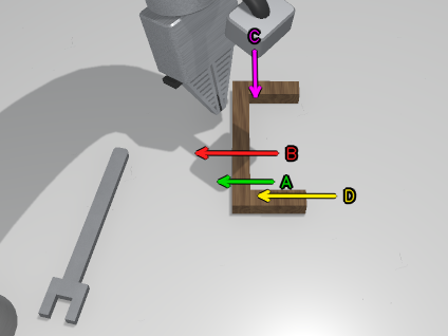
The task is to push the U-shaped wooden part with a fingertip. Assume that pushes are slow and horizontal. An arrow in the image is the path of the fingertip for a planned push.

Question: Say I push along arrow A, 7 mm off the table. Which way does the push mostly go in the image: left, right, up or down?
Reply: left

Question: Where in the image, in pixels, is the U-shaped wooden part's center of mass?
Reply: (255, 144)

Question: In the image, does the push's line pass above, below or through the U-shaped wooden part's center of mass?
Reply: Below it

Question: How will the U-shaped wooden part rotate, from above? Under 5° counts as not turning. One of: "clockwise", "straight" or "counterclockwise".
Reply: clockwise
